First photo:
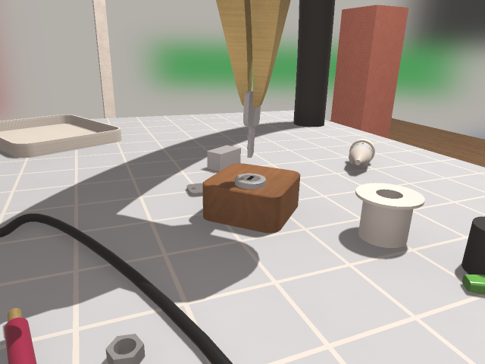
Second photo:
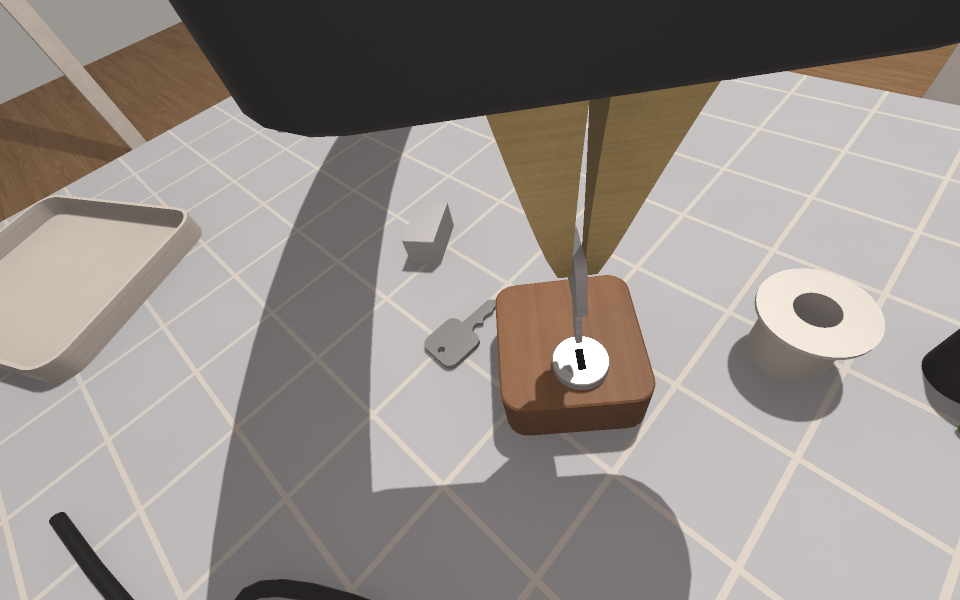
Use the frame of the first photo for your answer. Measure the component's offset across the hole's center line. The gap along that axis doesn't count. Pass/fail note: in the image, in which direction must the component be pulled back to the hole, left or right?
Right
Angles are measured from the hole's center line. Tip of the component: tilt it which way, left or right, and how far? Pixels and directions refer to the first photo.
1.7° to the right
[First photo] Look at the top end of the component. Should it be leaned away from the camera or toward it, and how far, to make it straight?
Toward the camera, 7.9 degrees
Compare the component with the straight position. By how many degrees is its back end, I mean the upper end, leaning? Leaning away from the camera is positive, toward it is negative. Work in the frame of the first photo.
+7.9°
